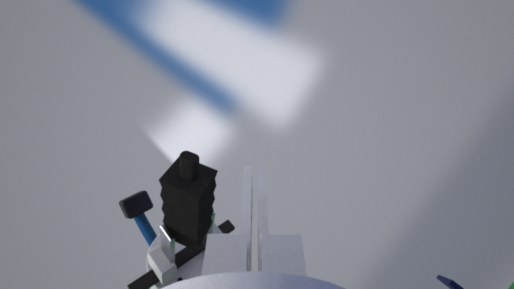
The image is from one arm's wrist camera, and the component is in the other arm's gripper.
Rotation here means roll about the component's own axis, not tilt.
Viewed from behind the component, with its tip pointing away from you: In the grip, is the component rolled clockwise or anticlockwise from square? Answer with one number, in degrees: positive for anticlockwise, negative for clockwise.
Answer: -27
